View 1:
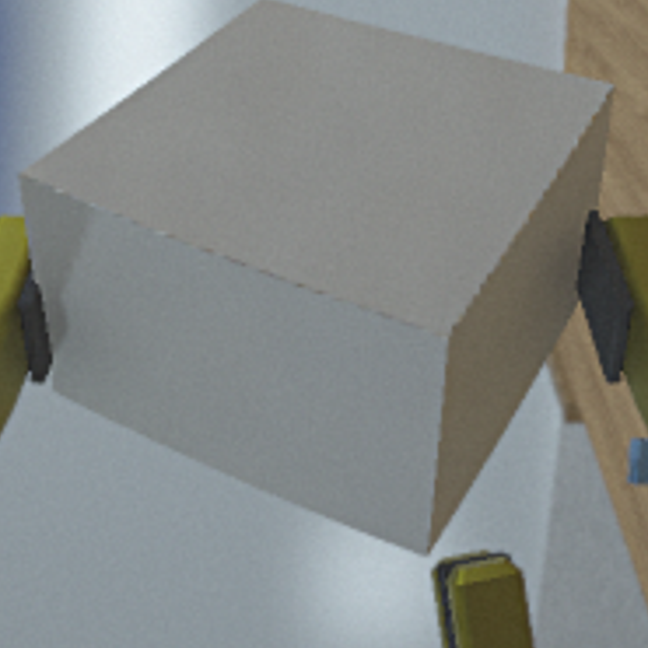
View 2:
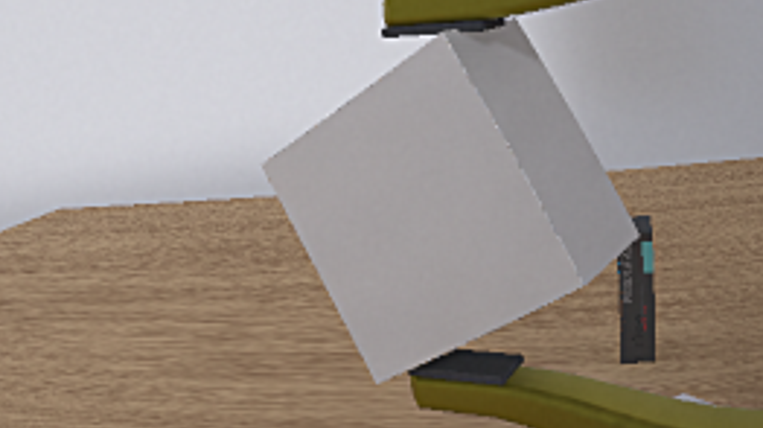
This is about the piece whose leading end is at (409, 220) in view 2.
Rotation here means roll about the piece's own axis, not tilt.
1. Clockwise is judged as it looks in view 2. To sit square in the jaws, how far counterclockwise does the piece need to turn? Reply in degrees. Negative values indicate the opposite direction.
-29

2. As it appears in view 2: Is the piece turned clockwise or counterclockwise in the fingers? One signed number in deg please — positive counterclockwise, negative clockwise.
29
